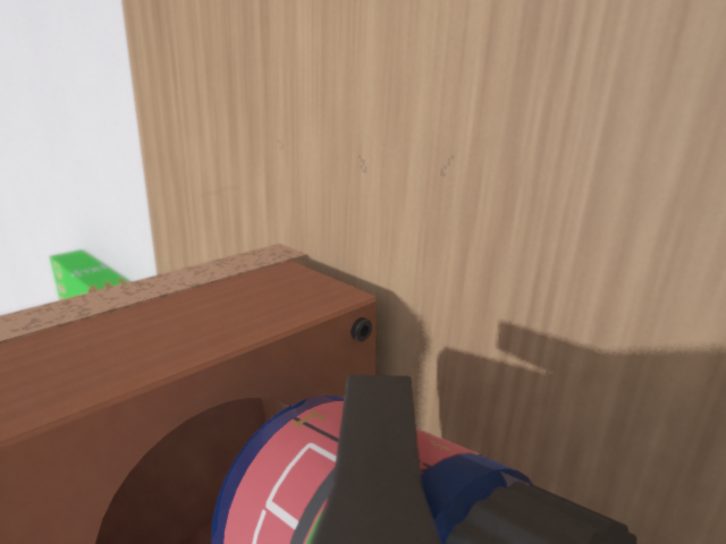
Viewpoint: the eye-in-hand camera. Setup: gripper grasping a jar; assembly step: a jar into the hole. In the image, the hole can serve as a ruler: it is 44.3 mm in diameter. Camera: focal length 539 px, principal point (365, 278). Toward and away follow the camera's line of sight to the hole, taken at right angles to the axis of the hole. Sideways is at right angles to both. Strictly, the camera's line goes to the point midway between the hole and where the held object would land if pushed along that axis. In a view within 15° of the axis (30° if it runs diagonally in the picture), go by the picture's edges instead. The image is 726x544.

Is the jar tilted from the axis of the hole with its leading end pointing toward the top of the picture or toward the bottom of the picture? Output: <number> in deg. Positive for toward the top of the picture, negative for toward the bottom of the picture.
-4.4

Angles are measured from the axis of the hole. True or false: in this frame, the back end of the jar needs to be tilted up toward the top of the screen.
False

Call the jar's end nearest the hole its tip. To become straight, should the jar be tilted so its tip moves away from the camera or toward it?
It should be tilted so its tip moves toward the camera.

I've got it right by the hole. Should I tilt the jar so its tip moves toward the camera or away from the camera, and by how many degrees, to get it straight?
Tip toward the camera, 8.6°

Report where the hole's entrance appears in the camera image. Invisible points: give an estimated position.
(220, 508)

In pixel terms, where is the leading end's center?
(301, 493)

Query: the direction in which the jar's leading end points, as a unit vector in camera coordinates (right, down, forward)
[-0.68, -0.11, 0.73]

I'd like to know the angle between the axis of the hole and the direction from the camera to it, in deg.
48.6

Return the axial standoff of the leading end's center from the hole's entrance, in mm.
12.4
